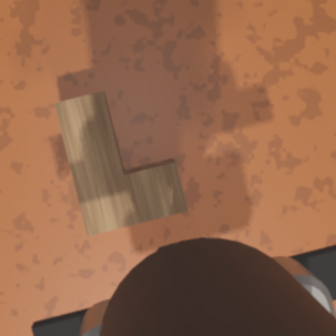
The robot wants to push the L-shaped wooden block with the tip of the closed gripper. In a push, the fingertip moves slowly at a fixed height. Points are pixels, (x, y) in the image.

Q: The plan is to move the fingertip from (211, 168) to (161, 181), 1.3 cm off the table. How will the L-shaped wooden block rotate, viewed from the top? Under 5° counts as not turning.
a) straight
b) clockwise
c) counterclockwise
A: b
